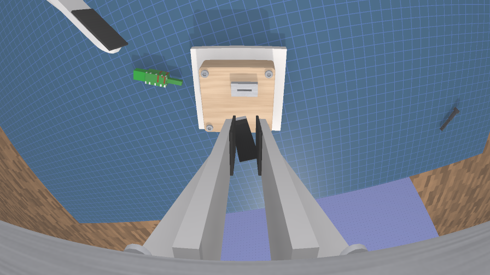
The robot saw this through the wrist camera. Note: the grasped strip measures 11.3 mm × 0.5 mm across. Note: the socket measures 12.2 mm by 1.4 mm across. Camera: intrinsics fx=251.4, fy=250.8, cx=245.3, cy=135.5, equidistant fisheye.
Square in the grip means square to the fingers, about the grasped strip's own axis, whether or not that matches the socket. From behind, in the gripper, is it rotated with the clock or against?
against

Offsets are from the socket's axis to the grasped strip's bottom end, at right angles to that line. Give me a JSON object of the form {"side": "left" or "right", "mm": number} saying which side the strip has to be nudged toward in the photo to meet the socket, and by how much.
{"side": "right", "mm": 3}

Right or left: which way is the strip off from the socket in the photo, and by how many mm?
Left, 3 mm

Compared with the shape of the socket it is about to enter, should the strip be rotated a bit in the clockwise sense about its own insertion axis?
Yes

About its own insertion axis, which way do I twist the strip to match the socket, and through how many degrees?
Clockwise, through 8 degrees.

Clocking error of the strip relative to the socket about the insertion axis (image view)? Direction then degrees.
CCW 8 deg

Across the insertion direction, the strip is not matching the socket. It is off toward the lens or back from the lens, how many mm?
Back from the lens, 2 mm.

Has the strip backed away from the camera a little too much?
Yes

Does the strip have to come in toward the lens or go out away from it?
in

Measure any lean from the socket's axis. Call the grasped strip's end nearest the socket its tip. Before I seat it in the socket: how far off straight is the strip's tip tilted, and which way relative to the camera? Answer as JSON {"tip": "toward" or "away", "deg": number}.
{"tip": "away", "deg": 4}

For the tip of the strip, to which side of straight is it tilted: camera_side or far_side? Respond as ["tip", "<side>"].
["tip", "far_side"]

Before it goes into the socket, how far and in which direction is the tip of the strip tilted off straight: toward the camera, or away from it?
4° away from the camera

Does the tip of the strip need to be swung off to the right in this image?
Yes.

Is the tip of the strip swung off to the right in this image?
No.
